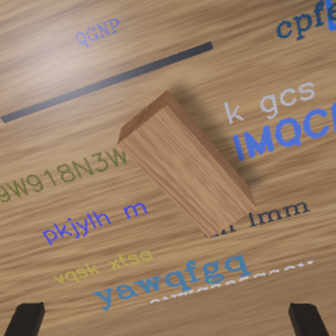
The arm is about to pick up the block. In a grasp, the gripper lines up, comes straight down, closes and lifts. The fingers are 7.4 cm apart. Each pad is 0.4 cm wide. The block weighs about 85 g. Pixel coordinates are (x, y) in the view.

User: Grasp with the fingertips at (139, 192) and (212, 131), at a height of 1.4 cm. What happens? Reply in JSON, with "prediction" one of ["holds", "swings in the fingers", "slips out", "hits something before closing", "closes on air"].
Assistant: {"prediction": "holds"}
